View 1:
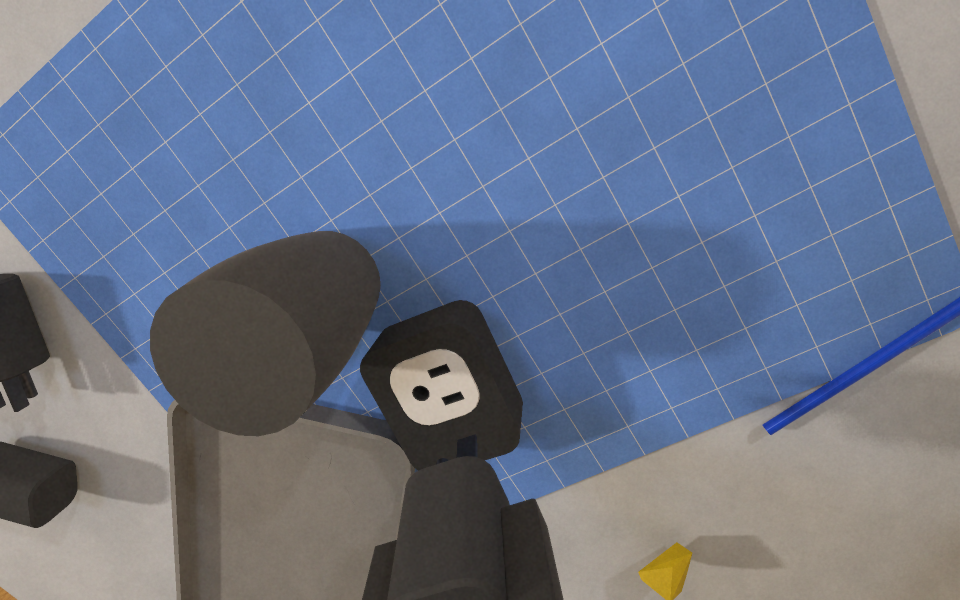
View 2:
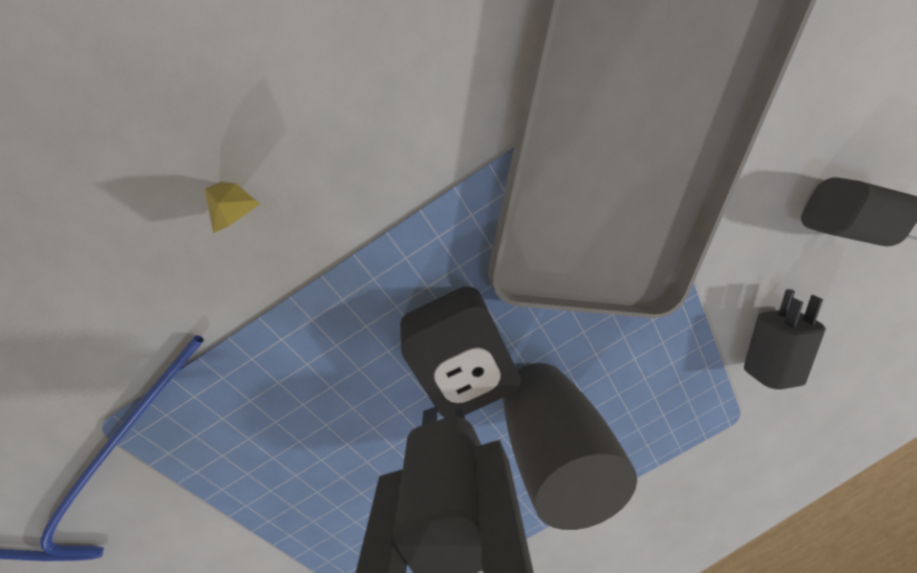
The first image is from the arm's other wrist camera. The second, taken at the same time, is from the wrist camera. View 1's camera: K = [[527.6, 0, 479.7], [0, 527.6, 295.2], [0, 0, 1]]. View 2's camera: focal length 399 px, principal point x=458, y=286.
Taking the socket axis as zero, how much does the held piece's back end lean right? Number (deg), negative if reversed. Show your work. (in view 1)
Tip at x=459, y=457
30 mm back along its center line: x=457, y=529
If it were straight, that would be at x=442, y=526
The difference has a component of 15.5 px right
At about 3.62 px/mm, that's 15.5 / 3.62 = 4.3 mm
Its back end leans asin(4.3 / 30) = 8° that way, so its tip points left
=> 8
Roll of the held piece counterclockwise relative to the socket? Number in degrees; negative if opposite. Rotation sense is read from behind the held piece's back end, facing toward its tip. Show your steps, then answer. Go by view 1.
Across its tip, its midline runs from x=436, y=464 to x=483, y=450
Matched to the socket, that would run from x=437, y=466 to x=482, y=448
So it's rolled about 4° clockwise
=> -4
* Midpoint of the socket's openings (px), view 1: x=434, y=388
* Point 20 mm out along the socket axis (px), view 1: x=422, y=417
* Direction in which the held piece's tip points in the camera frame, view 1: [-0.02, -0.38, 0.92]
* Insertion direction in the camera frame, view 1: [0.12, -0.35, 0.93]
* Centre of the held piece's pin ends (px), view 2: x=446, y=416
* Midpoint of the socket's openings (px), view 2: x=467, y=376
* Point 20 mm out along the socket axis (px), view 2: x=475, y=402
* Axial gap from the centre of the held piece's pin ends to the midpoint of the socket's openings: 33.3 mm
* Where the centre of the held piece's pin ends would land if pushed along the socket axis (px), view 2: x=438, y=371
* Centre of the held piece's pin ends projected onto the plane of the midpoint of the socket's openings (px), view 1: x=473, y=403
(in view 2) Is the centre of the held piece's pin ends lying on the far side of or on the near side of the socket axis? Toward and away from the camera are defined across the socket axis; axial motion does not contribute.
Near side
